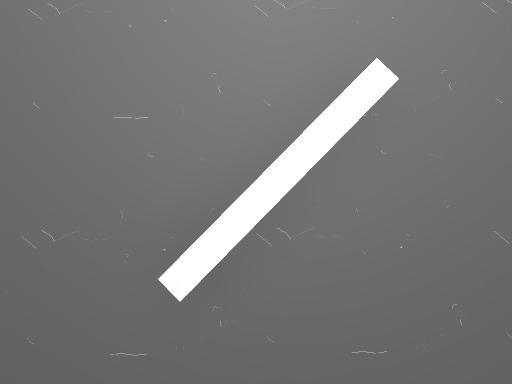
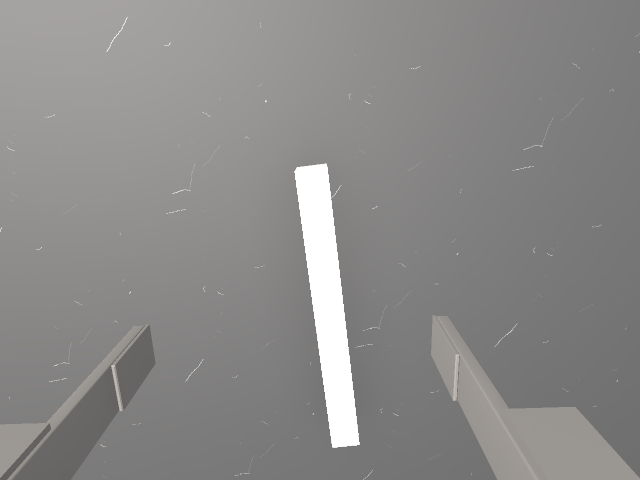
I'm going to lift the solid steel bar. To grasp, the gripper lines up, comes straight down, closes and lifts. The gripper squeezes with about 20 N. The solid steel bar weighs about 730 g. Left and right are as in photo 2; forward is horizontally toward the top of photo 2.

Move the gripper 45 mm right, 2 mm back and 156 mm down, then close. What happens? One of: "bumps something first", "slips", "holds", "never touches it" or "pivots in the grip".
bumps something first
